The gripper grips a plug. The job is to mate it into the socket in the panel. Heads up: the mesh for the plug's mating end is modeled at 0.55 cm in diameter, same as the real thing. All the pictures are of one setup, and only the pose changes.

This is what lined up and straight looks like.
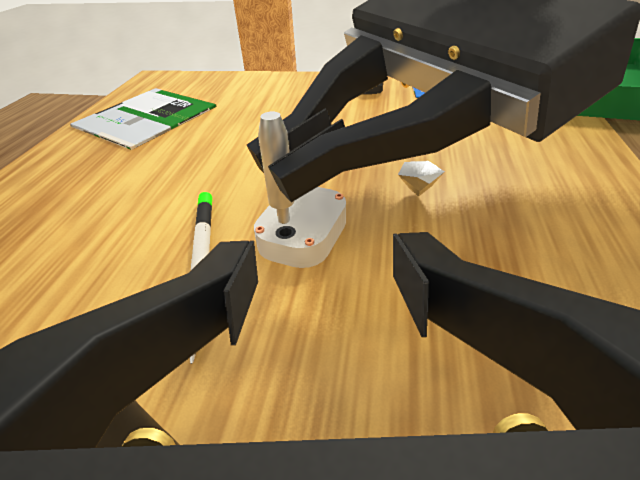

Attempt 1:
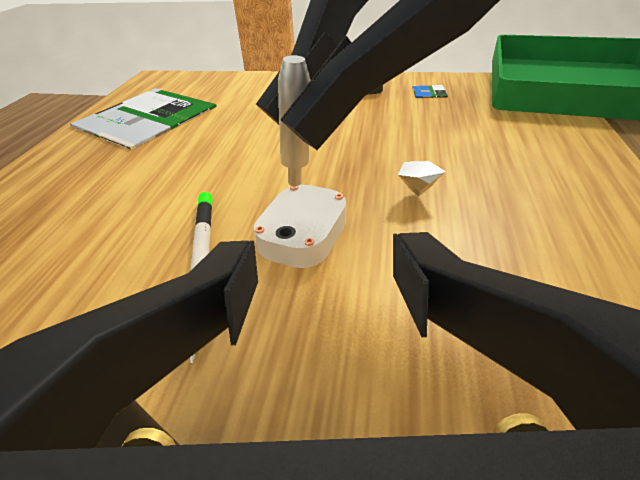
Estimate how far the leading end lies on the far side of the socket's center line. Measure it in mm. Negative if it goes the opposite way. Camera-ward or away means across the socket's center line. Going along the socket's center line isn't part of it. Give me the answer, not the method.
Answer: -1.8

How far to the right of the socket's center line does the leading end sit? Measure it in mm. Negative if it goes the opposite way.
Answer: +6.4

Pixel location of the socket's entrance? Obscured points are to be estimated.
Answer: (285, 232)

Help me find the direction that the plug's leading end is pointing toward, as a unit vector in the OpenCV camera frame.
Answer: [-0.03, 0.74, 0.67]

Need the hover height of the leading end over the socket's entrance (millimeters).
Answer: 26.7

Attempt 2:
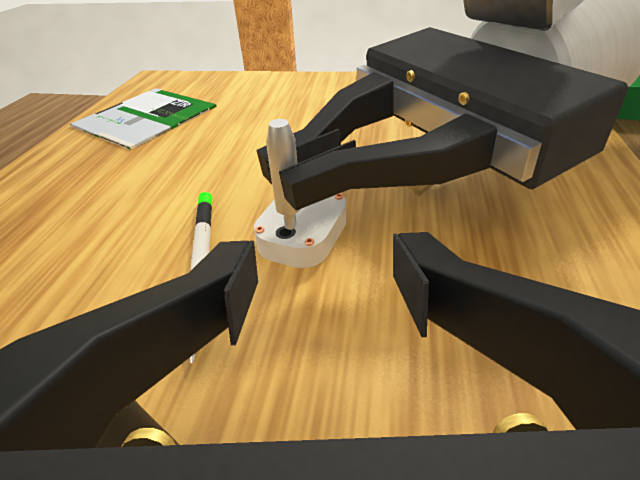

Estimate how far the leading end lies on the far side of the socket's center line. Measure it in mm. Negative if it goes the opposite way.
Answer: -1.3

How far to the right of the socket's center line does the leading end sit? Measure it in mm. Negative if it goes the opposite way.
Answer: +2.7

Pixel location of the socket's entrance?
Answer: (285, 232)

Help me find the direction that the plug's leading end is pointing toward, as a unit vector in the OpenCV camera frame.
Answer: [0.05, 0.75, 0.66]

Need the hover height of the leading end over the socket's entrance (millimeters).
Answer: 3.8

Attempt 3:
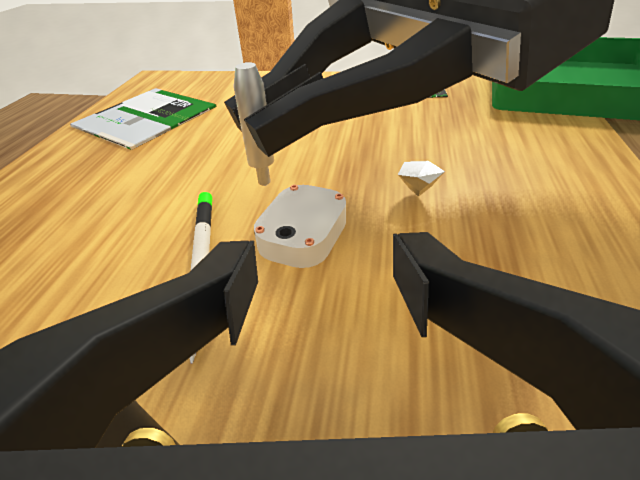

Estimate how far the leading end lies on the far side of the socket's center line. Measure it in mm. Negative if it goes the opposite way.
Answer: +8.5

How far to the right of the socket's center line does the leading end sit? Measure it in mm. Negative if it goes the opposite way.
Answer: -6.2

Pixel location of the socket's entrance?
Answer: (285, 232)

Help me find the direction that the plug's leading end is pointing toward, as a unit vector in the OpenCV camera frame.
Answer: [0.06, 0.76, 0.65]

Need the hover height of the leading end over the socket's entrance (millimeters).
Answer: 22.2

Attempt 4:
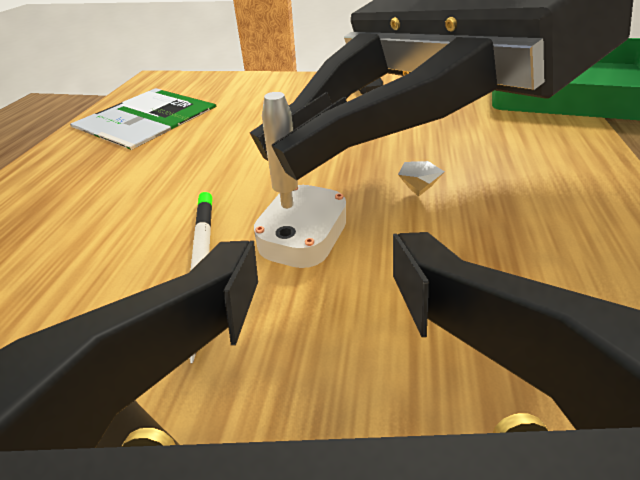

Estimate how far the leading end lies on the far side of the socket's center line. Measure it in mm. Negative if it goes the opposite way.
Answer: +2.4

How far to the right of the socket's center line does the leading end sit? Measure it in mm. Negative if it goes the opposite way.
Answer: +2.3

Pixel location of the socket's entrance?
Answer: (285, 232)

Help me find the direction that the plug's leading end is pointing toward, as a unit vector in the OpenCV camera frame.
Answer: [0.05, 0.75, 0.66]

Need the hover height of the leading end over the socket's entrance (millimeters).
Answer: 12.8

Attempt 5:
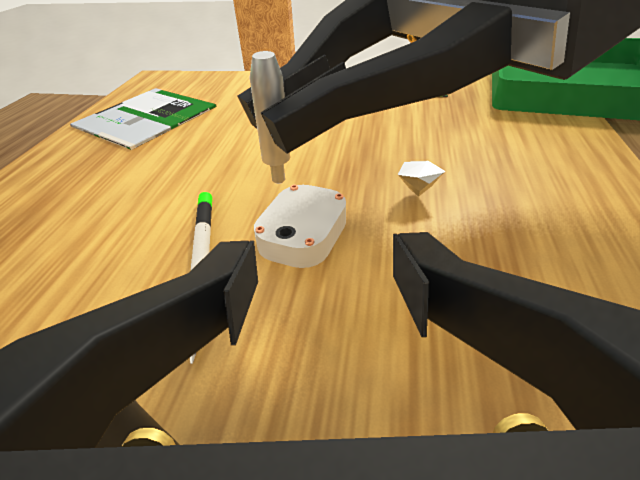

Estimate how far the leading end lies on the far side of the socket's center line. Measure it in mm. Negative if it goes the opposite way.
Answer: -1.7

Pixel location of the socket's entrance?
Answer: (285, 232)

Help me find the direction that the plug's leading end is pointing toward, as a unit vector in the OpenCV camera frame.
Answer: [0.04, 0.73, 0.69]

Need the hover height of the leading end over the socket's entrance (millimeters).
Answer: 28.9
